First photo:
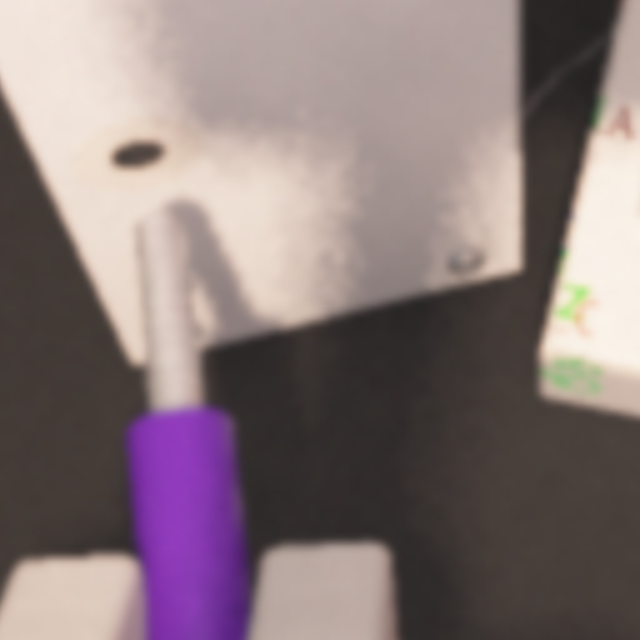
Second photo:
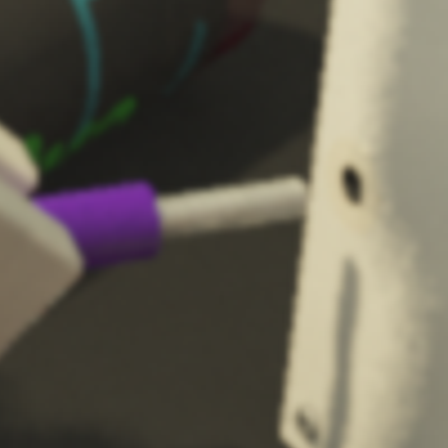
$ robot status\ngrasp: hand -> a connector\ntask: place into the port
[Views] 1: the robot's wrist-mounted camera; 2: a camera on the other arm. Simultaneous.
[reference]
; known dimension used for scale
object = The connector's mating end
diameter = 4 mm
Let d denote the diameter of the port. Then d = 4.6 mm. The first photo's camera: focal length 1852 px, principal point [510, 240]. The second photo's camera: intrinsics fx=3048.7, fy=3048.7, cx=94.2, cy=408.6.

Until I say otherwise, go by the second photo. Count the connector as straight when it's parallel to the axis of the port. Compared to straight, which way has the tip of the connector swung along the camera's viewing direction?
Toward the camera
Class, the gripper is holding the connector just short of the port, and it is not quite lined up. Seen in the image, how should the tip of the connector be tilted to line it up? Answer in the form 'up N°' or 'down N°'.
up 3°
